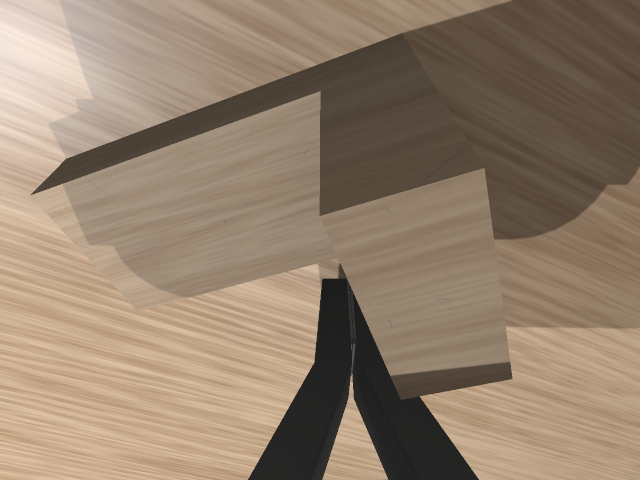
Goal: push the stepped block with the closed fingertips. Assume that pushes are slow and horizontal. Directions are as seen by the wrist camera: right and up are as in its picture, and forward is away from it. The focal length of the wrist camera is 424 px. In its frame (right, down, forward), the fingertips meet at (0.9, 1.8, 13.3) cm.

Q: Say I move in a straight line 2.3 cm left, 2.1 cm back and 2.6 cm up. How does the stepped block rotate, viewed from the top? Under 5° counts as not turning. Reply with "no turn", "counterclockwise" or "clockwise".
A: clockwise
